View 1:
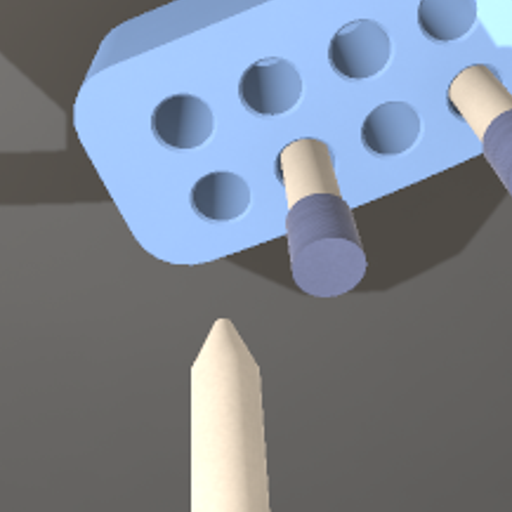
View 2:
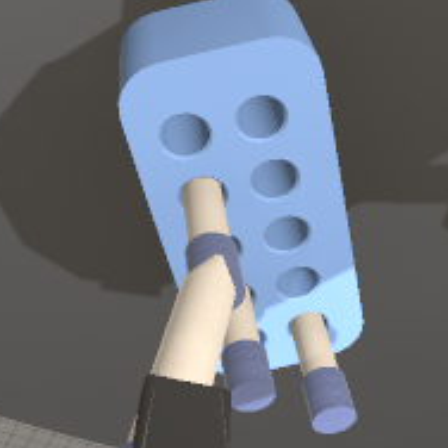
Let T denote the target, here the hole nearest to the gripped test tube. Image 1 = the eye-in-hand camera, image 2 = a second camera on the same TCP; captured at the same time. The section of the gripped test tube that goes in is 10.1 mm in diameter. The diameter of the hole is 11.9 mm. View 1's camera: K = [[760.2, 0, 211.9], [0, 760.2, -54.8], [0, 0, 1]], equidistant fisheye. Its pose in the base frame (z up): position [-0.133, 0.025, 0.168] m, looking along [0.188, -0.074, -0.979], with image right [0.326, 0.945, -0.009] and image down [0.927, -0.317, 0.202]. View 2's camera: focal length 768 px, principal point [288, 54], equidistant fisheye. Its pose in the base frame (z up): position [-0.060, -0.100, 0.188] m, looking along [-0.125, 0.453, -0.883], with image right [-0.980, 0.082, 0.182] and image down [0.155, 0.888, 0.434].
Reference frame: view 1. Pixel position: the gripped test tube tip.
[223, 322]
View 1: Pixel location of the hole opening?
[222, 198]
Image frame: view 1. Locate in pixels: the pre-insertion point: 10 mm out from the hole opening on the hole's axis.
[222, 224]
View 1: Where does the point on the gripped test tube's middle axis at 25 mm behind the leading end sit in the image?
[228, 468]
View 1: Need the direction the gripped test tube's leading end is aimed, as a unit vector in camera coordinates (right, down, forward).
[-0.02, -0.48, 0.88]
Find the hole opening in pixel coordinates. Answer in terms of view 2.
[185, 137]
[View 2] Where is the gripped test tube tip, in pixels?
[217, 259]
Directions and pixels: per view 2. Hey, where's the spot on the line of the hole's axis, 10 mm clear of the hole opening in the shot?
[188, 160]
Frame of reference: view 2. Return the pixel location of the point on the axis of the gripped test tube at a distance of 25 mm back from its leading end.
[190, 349]
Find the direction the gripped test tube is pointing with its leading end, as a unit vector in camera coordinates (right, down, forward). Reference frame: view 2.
[0.11, -0.40, 0.91]
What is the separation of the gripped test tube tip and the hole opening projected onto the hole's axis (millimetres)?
44.3 mm
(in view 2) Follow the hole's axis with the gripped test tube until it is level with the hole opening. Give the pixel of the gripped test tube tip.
[198, 139]
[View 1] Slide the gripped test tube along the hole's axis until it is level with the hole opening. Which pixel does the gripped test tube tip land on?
[222, 185]
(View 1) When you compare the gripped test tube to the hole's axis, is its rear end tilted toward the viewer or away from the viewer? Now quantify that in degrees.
away, 17 deg
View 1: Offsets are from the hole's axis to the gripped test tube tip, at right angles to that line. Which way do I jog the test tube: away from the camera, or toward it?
away
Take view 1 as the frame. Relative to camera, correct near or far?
Far
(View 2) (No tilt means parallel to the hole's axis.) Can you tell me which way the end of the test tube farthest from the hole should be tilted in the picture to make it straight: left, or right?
Right
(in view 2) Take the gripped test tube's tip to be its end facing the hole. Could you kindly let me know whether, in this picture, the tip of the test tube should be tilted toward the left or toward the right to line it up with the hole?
The tip should be tilted toward the left.
